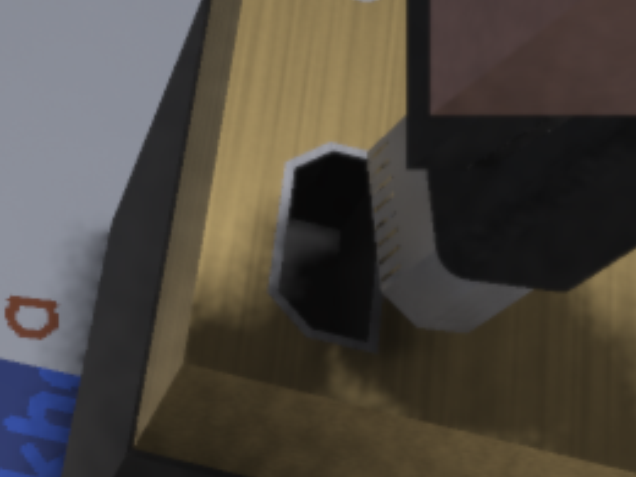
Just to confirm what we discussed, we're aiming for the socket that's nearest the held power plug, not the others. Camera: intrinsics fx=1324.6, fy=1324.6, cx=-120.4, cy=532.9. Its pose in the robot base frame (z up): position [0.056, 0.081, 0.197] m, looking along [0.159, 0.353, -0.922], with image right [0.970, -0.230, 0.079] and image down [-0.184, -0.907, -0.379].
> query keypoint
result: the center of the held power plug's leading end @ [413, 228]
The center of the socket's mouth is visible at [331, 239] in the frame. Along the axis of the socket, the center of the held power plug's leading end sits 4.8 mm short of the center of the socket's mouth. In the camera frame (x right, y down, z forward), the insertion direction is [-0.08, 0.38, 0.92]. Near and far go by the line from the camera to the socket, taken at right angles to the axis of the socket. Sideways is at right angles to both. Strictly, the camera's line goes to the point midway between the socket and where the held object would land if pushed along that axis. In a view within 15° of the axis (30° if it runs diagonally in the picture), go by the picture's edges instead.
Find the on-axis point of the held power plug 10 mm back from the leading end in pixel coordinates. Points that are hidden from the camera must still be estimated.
[473, 177]
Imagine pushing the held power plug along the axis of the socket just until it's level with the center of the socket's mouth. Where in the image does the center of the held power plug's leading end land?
[393, 254]
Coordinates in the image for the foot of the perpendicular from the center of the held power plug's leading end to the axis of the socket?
[349, 212]
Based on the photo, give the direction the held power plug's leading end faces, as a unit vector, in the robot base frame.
[-0.11, 0.13, -0.99]
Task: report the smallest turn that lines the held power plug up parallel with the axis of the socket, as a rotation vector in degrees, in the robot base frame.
[-7, -6, 0]
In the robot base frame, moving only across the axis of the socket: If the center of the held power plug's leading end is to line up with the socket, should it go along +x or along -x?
-x
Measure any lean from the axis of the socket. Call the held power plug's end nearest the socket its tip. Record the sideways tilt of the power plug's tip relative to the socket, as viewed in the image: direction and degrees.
Left, 9.7°
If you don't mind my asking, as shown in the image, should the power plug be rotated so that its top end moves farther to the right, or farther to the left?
Its top end should move 9.7° farther to the left.
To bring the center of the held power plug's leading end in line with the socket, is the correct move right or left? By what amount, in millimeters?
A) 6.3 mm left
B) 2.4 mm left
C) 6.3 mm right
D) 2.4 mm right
A
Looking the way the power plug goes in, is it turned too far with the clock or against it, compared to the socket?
Against it
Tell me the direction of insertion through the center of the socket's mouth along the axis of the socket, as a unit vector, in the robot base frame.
[0.00, 0.00, -1.00]
